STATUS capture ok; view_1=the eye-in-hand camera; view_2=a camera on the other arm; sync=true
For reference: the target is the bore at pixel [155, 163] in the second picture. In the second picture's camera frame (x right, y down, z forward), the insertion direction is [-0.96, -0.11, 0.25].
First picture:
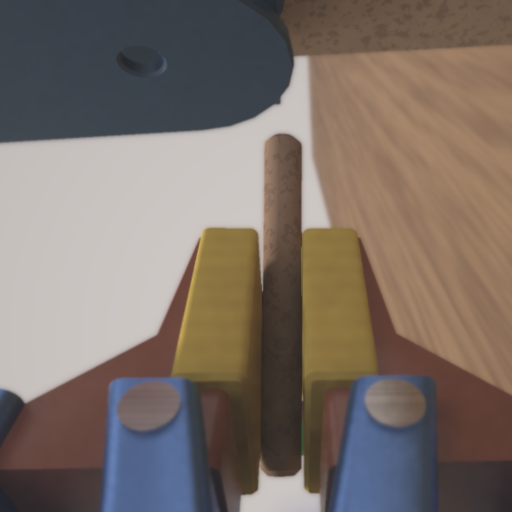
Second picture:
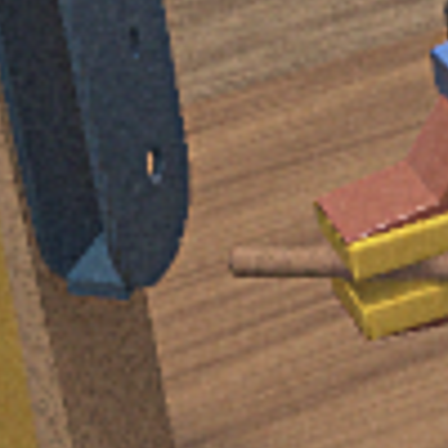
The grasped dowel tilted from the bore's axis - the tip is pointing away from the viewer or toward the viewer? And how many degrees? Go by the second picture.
Away, 3°
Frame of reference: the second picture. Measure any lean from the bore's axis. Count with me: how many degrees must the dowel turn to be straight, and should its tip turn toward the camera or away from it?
3 degrees, toward the camera.
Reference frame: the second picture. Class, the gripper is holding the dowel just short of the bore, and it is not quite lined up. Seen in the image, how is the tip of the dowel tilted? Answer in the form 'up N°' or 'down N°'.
down 4°
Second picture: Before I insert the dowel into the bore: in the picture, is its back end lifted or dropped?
Lifted
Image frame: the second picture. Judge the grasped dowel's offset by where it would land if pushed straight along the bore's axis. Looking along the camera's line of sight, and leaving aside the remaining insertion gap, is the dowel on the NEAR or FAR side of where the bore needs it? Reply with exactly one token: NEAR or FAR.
FAR
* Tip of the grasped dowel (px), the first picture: [283, 139]
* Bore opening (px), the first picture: [142, 62]
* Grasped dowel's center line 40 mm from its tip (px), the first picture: [281, 463]
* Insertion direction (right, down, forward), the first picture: [-0.09, -0.99, 0.14]
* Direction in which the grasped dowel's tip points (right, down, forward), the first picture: [0.00, -0.99, 0.15]
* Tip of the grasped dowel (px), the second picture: [233, 262]
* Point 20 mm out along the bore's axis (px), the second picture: [272, 173]
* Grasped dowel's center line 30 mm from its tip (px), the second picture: [406, 264]
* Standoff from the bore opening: 11.2 mm
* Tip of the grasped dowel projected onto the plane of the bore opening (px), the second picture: [169, 255]
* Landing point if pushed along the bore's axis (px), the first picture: [276, 59]
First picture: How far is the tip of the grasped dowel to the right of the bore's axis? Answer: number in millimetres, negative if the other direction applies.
+16.9
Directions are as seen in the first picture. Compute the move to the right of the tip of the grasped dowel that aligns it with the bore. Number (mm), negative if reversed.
-16.9
